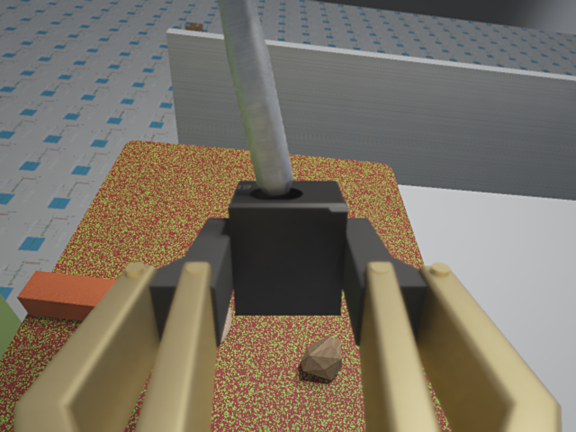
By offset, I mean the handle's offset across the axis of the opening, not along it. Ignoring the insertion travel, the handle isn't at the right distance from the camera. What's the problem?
It's too close to the camera.
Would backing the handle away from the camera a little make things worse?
No
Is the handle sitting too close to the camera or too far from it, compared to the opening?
Too close
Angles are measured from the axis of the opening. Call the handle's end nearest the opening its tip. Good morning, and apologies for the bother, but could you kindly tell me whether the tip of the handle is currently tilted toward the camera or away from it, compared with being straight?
Toward
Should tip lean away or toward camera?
away
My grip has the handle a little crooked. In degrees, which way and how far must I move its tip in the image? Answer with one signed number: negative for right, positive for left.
11.3°
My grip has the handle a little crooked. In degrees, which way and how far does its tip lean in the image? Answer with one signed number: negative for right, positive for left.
-11.3°
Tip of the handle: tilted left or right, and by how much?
Right by 11.3°
